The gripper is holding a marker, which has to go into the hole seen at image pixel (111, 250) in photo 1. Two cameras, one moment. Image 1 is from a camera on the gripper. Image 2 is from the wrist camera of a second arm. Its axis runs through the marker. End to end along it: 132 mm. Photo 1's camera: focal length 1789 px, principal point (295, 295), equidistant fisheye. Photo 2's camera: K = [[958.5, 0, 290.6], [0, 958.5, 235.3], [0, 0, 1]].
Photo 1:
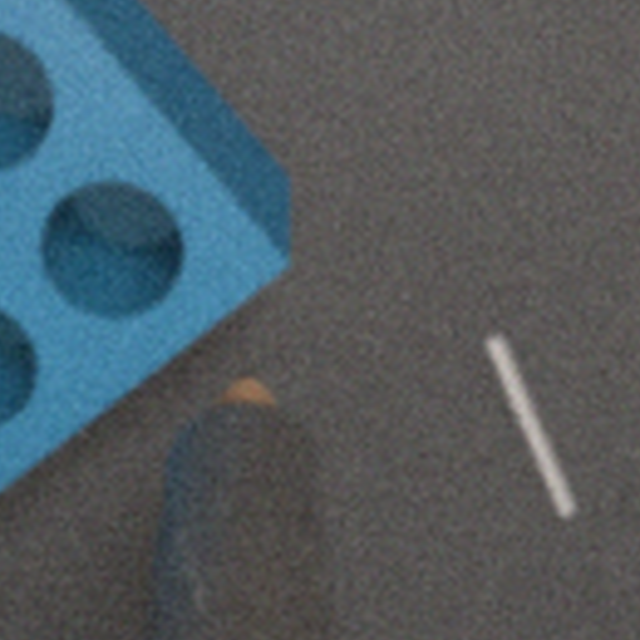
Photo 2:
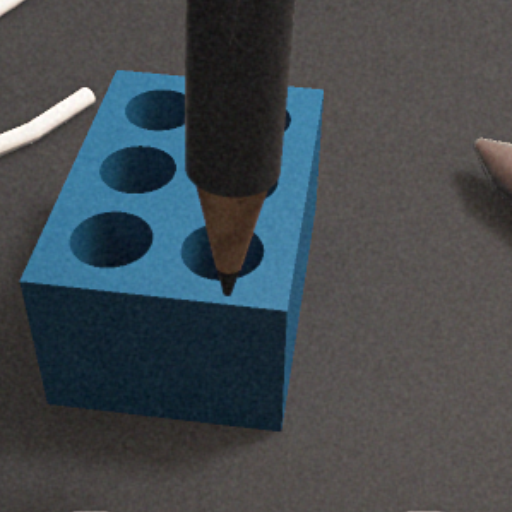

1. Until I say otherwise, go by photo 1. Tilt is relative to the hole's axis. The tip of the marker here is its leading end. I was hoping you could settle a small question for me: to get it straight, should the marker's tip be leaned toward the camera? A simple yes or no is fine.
Yes

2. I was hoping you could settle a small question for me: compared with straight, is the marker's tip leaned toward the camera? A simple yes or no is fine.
No

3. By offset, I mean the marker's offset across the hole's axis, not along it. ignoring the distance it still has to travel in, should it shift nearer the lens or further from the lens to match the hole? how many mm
nearer the lens, 10.3 mm

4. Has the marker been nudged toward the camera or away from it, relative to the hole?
Away from it

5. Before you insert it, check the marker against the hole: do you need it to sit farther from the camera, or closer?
Closer

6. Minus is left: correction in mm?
-20.2 mm

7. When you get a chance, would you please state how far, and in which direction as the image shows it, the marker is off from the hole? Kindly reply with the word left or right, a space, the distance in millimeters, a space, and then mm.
right 20.2 mm
